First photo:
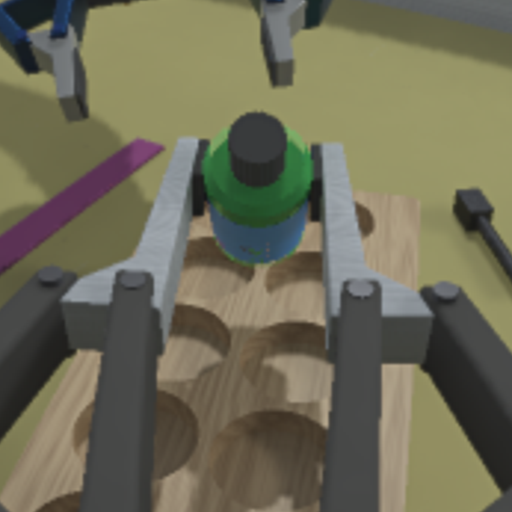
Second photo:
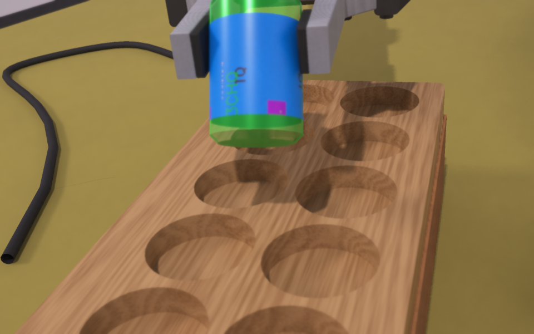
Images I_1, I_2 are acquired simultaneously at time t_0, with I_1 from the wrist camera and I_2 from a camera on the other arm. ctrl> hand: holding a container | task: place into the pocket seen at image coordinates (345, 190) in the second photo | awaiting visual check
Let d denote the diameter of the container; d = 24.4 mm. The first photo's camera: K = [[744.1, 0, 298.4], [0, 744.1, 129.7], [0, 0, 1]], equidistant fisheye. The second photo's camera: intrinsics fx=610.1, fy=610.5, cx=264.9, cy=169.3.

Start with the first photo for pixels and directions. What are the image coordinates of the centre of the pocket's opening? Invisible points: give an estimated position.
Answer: x=174, y=340
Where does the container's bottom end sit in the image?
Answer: x=258, y=226
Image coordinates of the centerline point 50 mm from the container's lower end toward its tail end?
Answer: x=257, y=137
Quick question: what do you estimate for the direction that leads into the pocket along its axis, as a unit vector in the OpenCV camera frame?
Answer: [-0.04, 0.89, 0.46]
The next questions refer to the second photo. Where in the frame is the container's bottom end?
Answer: x=256, y=143
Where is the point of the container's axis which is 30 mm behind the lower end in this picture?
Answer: x=255, y=30
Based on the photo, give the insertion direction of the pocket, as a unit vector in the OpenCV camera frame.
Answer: [0.10, 0.87, 0.49]
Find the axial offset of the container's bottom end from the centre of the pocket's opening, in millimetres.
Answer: 25.7 mm
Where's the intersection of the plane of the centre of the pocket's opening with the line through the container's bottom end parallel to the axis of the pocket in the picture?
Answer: x=266, y=224
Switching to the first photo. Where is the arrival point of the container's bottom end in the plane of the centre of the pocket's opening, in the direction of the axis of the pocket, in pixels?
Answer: x=257, y=300
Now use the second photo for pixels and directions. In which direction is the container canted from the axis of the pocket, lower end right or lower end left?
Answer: Left
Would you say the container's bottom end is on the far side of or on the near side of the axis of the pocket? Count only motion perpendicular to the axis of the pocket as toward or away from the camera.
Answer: Near side
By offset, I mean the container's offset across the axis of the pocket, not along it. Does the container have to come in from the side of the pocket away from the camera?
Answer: No
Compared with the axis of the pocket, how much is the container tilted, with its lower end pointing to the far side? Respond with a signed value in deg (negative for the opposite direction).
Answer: -34
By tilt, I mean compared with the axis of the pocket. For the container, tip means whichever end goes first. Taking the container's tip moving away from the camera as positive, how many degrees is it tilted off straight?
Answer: -34°
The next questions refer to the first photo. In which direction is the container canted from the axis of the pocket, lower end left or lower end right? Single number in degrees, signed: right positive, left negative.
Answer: 3
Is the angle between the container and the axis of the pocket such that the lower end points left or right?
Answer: Right
